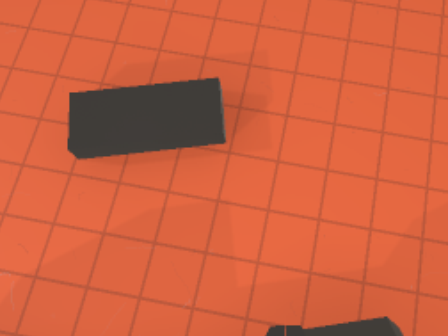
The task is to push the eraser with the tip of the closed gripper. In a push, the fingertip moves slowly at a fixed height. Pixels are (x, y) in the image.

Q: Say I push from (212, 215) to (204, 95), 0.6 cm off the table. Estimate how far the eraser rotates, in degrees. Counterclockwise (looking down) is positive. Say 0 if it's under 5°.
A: 35
